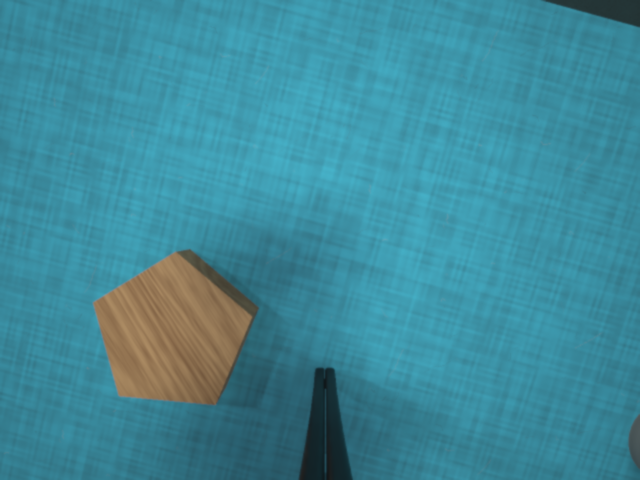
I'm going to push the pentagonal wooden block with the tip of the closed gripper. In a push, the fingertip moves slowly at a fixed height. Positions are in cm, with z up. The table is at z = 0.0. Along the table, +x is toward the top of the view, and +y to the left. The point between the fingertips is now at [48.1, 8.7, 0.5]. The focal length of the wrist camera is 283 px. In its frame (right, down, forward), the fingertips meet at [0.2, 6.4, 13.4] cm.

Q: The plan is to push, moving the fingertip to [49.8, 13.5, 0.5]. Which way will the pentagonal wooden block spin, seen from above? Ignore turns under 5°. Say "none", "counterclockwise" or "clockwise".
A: none
